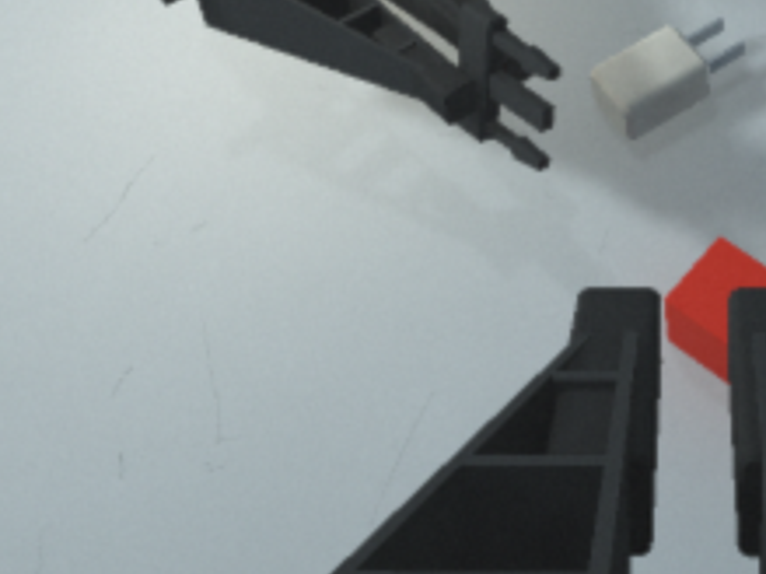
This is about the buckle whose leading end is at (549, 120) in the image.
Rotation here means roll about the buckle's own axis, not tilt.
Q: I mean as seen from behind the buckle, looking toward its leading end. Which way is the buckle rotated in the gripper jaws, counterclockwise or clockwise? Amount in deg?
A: Counterclockwise, 16°
